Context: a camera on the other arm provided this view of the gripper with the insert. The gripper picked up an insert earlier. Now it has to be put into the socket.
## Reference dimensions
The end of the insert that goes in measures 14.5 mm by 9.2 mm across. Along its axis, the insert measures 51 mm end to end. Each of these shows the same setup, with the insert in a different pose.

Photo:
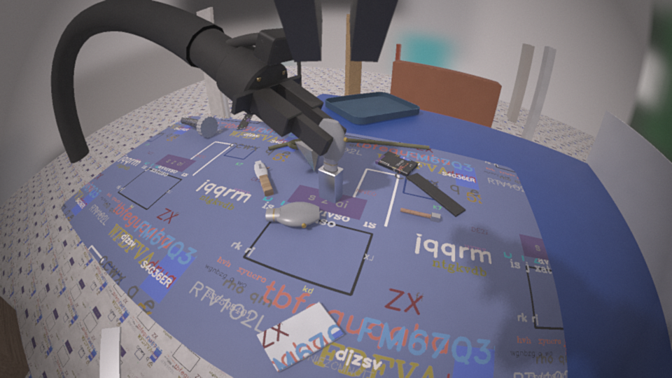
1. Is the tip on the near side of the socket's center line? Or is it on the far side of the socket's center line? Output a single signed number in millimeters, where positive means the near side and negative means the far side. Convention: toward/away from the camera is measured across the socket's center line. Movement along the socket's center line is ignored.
0.0
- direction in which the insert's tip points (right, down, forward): [-0.01, 0.79, 0.61]

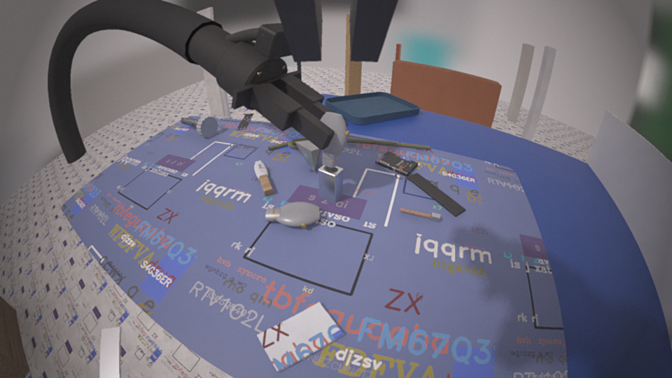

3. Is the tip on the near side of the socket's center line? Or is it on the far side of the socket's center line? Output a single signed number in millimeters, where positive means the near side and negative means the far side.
+1.3
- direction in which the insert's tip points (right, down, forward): [-0.10, 0.86, 0.51]
